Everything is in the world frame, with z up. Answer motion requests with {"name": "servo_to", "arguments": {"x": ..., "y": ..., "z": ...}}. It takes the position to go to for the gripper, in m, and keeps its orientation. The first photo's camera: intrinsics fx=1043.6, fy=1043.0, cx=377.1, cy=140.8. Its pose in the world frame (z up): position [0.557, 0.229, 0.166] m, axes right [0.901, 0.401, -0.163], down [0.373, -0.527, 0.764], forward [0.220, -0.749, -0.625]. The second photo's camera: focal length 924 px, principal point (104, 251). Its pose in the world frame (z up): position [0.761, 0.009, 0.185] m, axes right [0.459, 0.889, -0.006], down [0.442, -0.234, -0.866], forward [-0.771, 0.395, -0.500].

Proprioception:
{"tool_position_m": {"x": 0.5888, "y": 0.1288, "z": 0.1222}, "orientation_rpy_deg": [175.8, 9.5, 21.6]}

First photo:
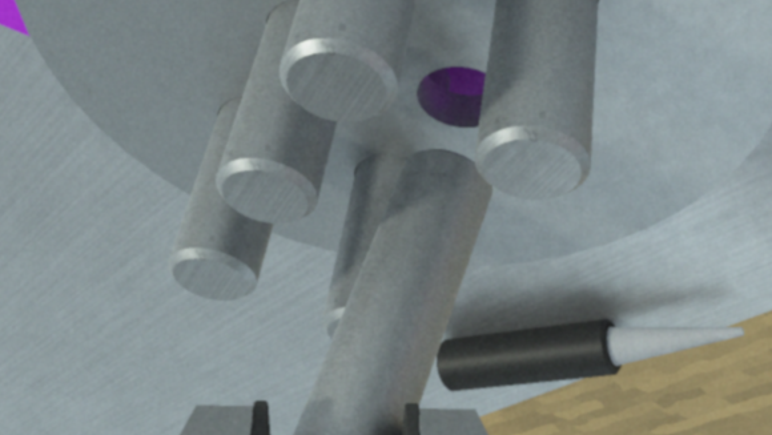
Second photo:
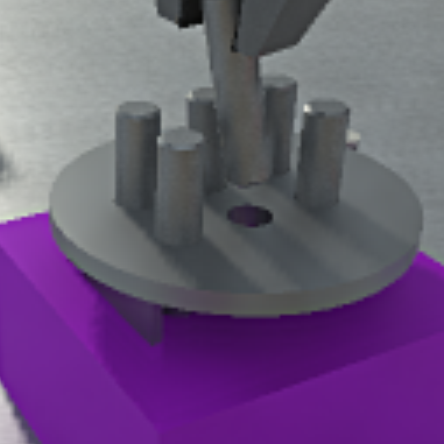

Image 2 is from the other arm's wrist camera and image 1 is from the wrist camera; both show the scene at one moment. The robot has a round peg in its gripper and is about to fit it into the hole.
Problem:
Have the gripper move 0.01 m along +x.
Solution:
{"name": "servo_to", "arguments": {"x": 0.5988, "y": 0.1288, "z": 0.1222}}
